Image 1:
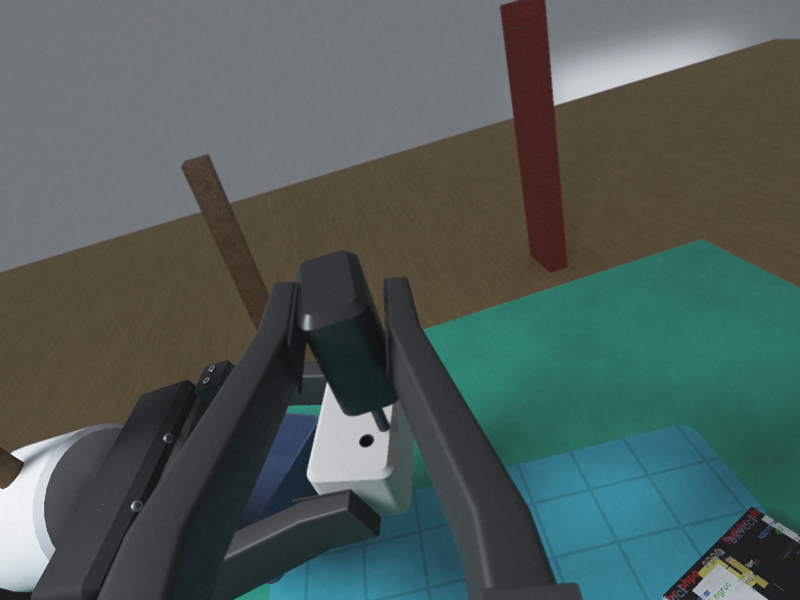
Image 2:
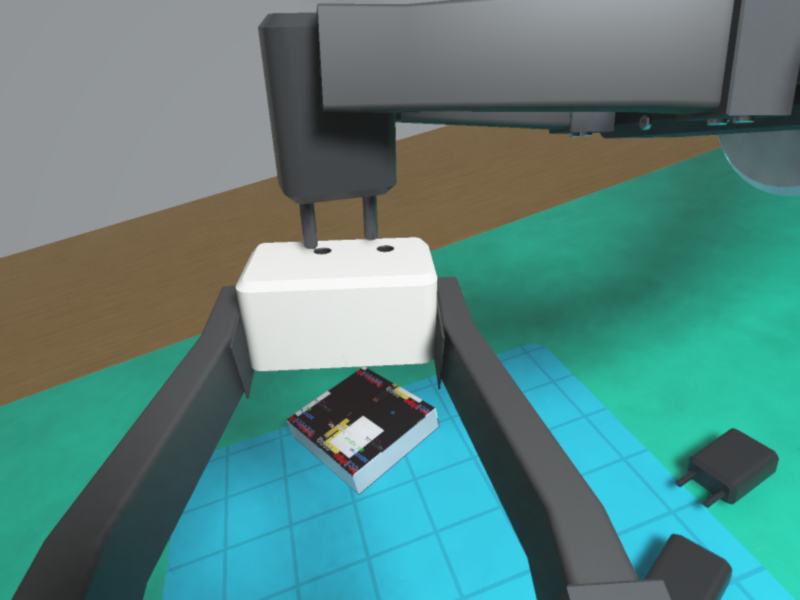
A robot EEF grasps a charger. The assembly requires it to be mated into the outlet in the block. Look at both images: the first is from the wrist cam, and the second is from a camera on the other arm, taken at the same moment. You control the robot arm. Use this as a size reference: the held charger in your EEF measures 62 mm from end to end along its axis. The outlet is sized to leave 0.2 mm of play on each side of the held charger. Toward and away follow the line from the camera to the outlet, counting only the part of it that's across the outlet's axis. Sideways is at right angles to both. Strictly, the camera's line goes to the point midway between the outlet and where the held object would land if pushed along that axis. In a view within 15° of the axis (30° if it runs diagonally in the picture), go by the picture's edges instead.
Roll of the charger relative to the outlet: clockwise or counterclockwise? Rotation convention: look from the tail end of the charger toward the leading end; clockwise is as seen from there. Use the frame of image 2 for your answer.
counterclockwise
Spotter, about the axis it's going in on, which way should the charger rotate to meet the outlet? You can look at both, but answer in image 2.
Clockwise
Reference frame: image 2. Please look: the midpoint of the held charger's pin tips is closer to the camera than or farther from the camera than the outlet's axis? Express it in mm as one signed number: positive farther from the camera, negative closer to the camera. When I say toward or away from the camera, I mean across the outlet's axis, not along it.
4
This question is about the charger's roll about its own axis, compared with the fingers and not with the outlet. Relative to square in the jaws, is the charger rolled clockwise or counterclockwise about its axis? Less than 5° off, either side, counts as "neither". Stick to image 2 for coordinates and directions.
counterclockwise
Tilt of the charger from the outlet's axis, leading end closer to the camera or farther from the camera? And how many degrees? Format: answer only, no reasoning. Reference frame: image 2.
0°
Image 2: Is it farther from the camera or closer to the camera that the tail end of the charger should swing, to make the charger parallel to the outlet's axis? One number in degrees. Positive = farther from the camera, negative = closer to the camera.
0
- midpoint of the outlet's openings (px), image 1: [369, 418]
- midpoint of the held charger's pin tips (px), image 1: [379, 407]
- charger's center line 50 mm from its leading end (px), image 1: [338, 309]
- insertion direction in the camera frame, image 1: [0.23, 0.73, 0.64]
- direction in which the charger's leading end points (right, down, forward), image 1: [0.23, 0.73, 0.64]
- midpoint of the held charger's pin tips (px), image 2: [341, 242]
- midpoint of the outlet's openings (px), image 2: [354, 249]
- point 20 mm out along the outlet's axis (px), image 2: [349, 184]
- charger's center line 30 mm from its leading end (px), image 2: [334, 143]
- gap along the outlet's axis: 1 mm
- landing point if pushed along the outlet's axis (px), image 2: [341, 245]
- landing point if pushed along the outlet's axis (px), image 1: [380, 408]
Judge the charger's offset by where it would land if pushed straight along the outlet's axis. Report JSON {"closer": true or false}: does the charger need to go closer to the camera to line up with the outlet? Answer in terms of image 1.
{"closer": true}
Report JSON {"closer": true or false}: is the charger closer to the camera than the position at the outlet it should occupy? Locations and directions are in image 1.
{"closer": false}
